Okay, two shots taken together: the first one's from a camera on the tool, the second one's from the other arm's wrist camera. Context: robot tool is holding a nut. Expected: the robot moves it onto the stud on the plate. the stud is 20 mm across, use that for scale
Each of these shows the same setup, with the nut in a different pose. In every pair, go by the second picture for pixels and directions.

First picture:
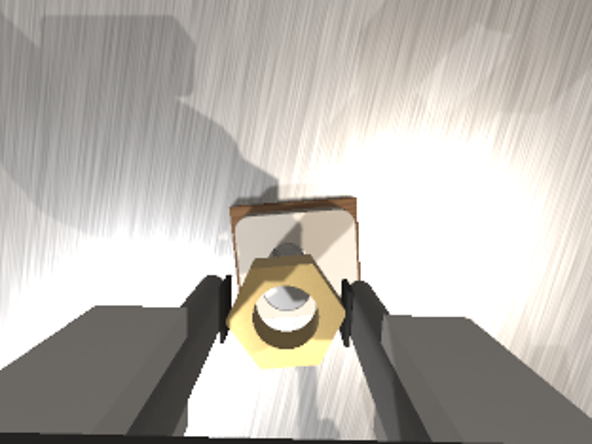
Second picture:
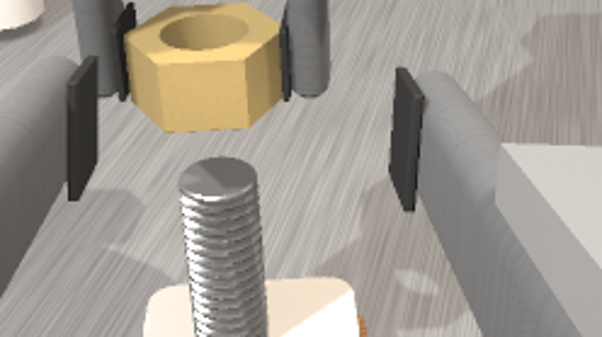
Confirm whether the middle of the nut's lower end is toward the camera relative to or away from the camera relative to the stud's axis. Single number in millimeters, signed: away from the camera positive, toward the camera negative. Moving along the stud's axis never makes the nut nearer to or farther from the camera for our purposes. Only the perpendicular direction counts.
0.0
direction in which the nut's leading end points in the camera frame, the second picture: [0.04, 0.89, 0.45]

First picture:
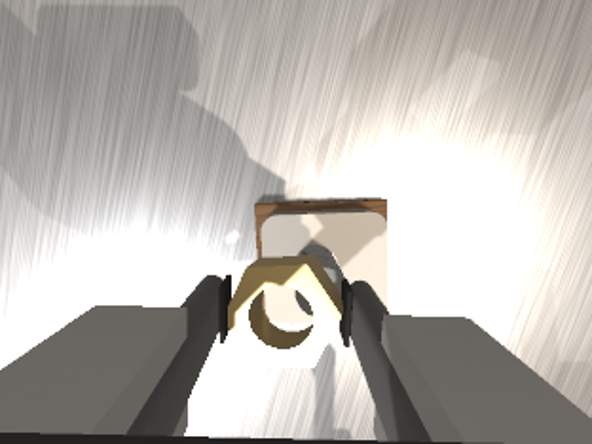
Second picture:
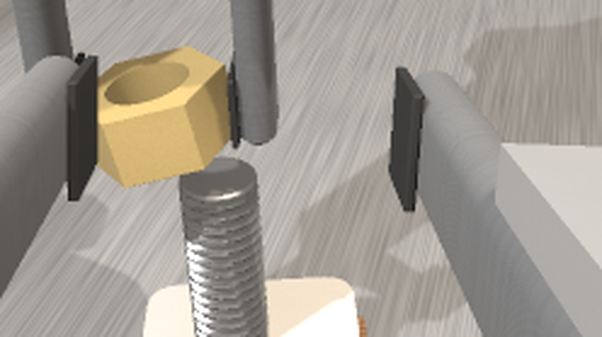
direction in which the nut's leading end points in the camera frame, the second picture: [0.23, 0.87, 0.43]

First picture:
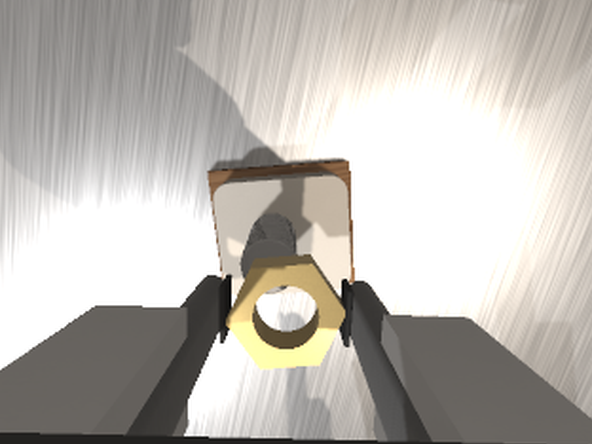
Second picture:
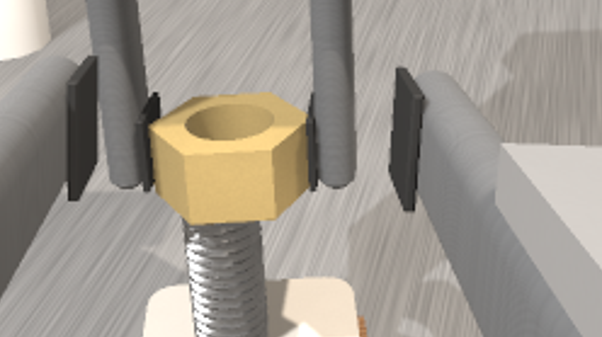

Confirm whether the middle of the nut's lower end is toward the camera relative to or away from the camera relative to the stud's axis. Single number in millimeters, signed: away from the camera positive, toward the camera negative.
-12.2
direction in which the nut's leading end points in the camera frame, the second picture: [0.05, 0.93, 0.37]

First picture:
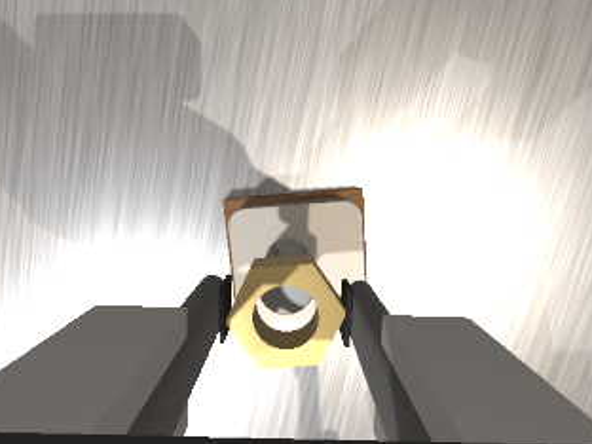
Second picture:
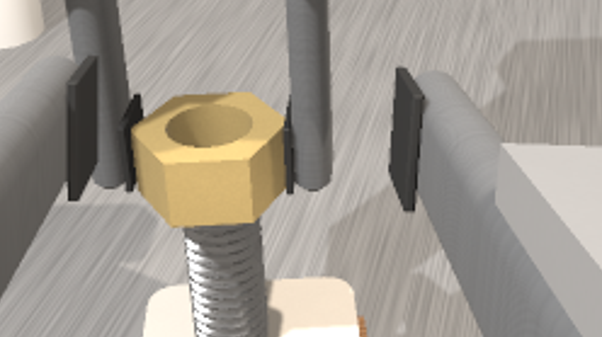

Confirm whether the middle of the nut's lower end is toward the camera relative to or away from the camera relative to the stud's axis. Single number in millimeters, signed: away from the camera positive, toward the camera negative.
-5.2
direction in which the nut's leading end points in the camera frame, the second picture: [0.04, 0.89, 0.45]

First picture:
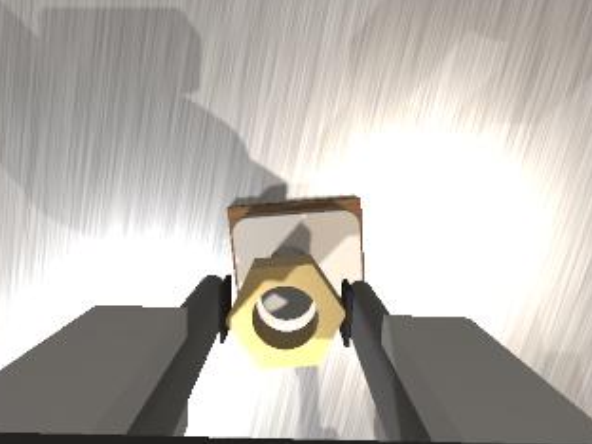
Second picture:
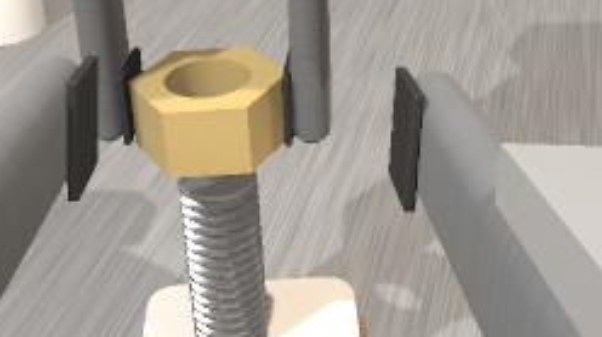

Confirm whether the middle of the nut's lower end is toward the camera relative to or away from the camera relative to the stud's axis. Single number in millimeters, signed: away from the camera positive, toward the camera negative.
0.1
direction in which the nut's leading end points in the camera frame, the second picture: [0.06, 0.89, 0.45]
